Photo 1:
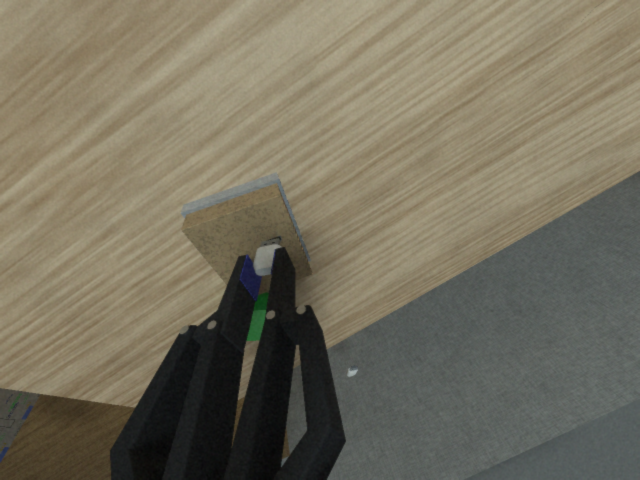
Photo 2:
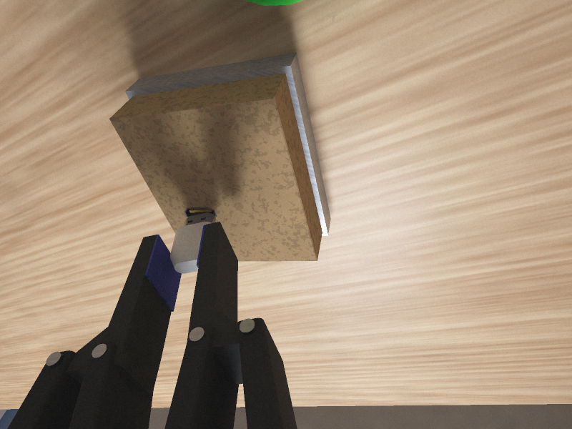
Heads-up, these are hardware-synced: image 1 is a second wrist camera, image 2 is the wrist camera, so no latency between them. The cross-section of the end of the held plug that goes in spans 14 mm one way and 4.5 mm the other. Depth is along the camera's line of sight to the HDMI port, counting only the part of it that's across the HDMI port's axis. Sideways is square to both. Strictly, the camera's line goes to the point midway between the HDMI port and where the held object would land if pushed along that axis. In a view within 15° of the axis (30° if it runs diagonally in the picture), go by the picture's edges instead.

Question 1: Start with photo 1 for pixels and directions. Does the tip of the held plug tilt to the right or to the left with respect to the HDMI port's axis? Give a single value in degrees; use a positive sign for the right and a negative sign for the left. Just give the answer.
14

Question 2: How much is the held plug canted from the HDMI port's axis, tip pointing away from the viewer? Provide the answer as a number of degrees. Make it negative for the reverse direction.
-3

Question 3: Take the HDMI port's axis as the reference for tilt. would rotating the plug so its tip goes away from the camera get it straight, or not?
yes

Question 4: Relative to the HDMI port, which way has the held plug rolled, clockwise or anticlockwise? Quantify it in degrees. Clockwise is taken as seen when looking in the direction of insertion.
0°

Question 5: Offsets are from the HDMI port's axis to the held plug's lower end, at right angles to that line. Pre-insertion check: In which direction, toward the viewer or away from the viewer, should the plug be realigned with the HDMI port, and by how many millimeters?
Away from the viewer, 1.6 mm
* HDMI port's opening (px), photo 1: (272, 242)
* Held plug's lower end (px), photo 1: (271, 241)
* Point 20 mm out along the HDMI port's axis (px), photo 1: (275, 259)
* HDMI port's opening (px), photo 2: (199, 212)
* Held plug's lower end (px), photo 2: (199, 217)
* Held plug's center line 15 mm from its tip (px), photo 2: (195, 240)
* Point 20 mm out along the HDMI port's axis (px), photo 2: (183, 243)
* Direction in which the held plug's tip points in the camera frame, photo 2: [-0.04, -0.65, 0.76]
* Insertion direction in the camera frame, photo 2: [0.19, -0.67, 0.71]
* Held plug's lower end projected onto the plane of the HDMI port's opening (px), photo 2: (201, 215)
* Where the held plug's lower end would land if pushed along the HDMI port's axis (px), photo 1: (271, 240)

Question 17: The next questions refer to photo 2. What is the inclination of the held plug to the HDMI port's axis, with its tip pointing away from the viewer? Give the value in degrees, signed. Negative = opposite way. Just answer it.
9
